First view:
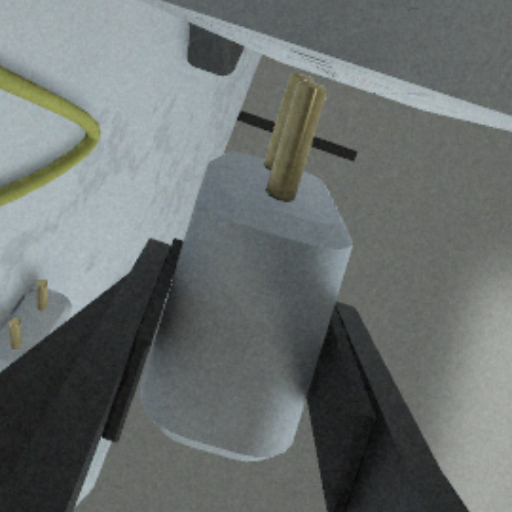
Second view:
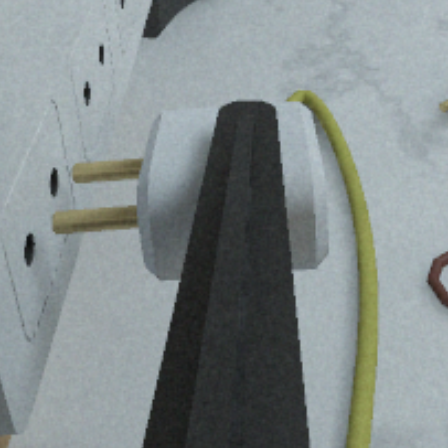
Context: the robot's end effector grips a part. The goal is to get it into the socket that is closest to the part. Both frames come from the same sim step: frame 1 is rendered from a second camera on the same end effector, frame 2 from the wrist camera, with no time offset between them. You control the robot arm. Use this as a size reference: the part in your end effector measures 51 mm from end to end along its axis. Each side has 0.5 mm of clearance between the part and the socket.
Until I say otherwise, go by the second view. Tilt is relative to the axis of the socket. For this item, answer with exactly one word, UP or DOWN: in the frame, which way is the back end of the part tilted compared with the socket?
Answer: UP
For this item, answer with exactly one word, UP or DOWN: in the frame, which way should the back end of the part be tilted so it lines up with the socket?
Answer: DOWN
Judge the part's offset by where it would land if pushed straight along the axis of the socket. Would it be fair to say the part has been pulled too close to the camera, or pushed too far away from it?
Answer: pushed
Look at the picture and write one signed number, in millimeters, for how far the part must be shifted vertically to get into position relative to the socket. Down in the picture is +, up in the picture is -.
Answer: +3.3 mm
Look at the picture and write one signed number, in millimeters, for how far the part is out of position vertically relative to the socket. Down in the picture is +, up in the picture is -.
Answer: -3.3 mm
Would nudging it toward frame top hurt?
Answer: Yes
